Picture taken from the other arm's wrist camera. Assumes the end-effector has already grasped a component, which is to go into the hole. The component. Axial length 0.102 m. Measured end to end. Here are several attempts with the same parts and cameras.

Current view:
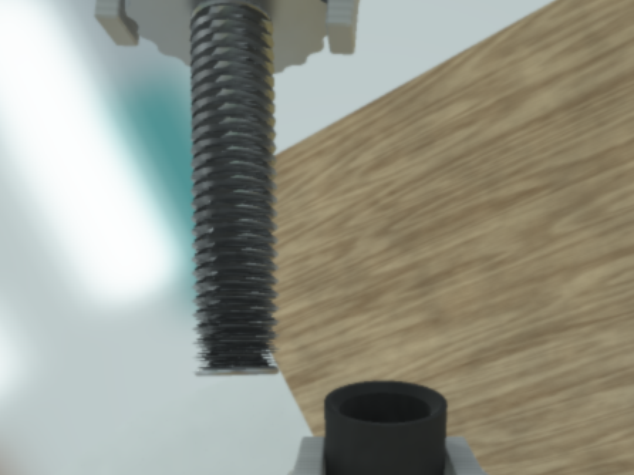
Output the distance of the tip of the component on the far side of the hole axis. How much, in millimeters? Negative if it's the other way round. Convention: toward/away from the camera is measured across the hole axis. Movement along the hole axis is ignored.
+6.7
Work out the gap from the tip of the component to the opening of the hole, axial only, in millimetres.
4.8 mm

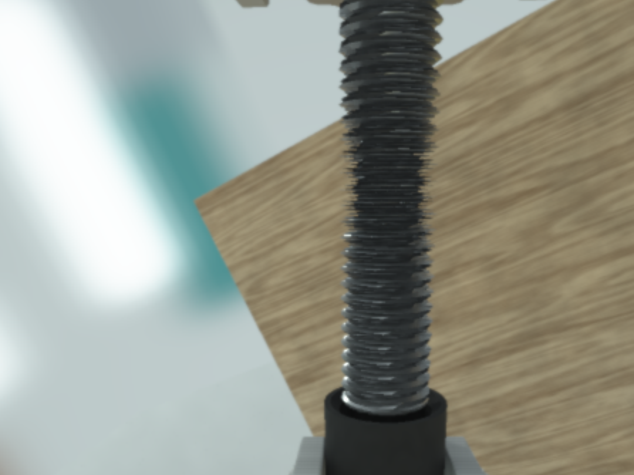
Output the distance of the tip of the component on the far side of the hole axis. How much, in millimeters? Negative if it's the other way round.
0.0
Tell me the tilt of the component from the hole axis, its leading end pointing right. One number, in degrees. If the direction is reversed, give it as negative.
0
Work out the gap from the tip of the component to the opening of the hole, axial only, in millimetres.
0.1 mm

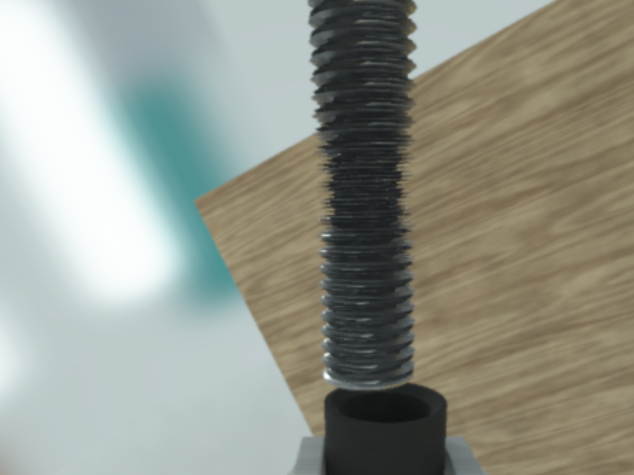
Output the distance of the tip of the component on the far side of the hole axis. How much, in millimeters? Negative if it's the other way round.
-4.7
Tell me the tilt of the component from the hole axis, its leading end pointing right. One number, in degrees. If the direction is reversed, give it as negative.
+1
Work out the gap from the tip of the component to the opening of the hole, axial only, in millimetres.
7.3 mm

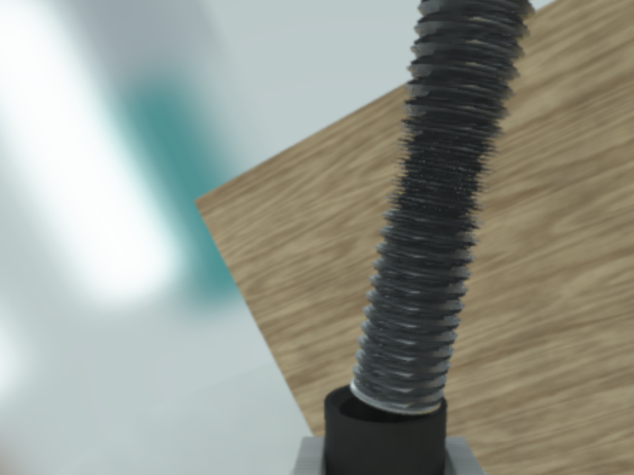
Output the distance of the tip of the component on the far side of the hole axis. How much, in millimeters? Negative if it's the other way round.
-7.4
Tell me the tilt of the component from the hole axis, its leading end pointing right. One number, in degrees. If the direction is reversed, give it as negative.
-10
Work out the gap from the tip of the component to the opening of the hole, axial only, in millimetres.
4.2 mm

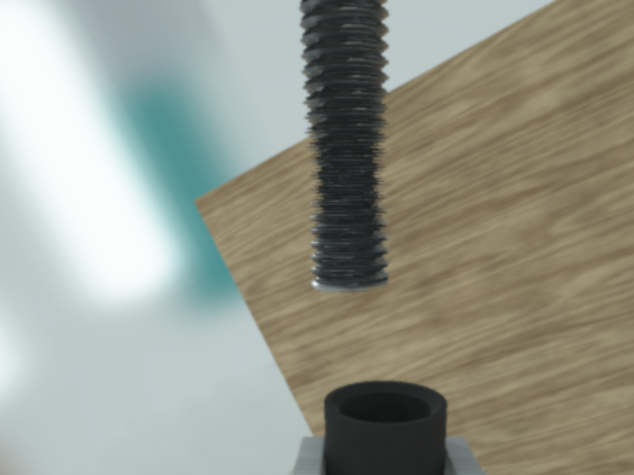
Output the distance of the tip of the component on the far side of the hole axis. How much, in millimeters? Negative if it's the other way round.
+20.9
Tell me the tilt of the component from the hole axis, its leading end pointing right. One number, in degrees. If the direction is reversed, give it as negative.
+1
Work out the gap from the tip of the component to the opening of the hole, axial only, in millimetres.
22.5 mm

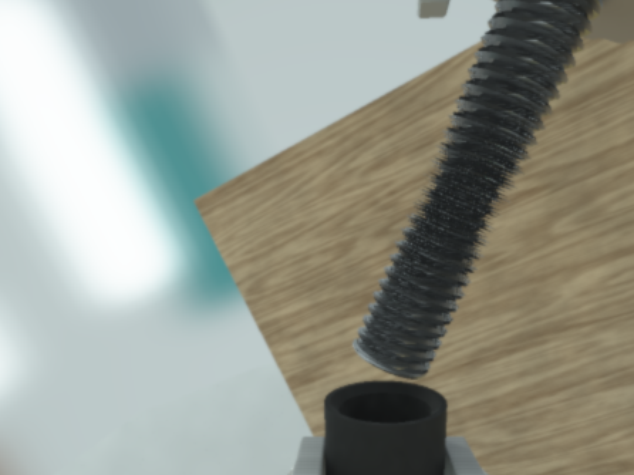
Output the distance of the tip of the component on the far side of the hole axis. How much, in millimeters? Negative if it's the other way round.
+11.4
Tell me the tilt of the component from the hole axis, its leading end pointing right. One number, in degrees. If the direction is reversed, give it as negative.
-22
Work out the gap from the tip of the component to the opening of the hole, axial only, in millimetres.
6.0 mm

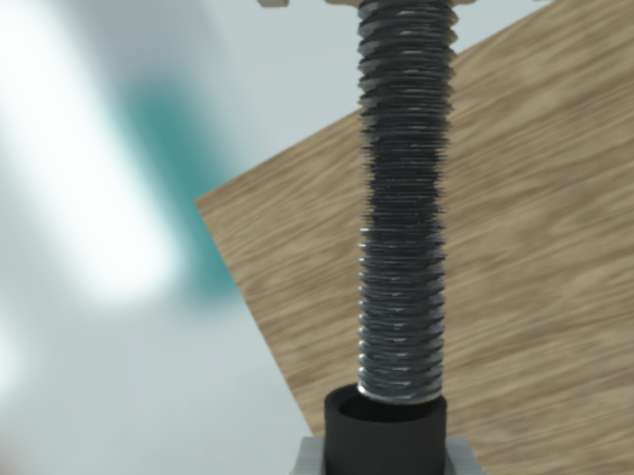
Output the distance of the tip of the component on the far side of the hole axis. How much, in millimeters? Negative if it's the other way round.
+3.8
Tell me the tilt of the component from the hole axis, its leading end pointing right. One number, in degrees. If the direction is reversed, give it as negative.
0
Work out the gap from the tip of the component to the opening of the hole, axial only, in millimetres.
1.1 mm

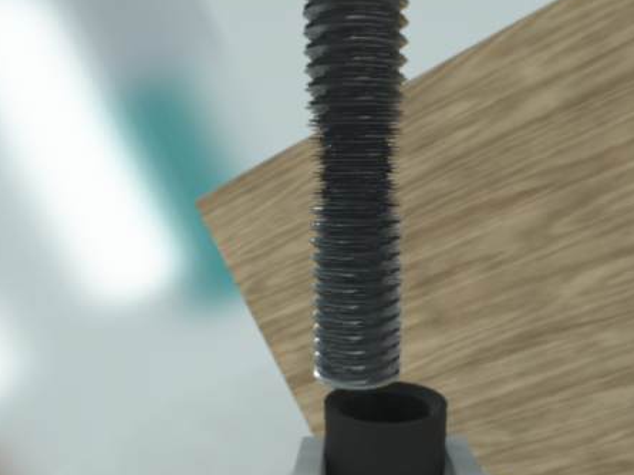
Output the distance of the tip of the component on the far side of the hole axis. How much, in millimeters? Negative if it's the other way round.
+0.6
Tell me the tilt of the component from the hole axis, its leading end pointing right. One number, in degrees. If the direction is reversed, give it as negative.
0
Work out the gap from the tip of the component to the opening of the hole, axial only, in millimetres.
5.8 mm
